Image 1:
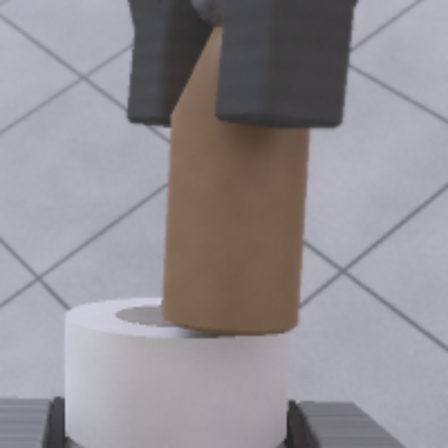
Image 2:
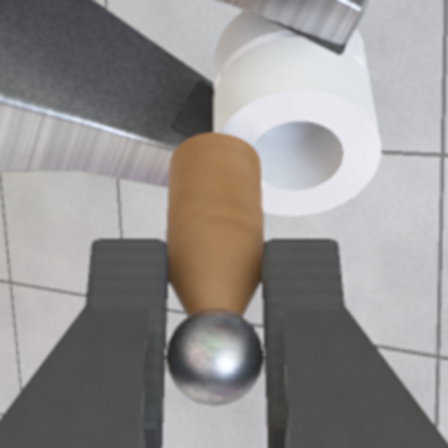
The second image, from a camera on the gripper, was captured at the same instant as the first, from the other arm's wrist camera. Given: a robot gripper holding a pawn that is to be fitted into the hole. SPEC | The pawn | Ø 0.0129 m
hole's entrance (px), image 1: (177, 315)
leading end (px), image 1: (229, 323)
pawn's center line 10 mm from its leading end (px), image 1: (235, 217)
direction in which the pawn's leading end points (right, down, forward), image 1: [-0.05, 1.00, 0.07]
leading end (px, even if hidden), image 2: (215, 164)
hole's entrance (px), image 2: (297, 157)
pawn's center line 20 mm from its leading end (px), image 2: (215, 275)
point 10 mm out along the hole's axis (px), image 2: (301, 207)
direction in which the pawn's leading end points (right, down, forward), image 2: [0.00, -0.77, 0.64]
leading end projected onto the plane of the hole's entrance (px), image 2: (215, 158)
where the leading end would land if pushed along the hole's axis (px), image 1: (228, 336)
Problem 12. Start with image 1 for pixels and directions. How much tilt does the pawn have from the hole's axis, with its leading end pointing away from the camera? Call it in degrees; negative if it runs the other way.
-1
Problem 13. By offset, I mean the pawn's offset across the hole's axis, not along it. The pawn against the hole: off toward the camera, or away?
toward the camera
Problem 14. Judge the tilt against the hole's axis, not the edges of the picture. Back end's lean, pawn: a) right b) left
a
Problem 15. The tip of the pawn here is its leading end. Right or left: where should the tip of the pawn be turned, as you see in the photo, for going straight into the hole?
right
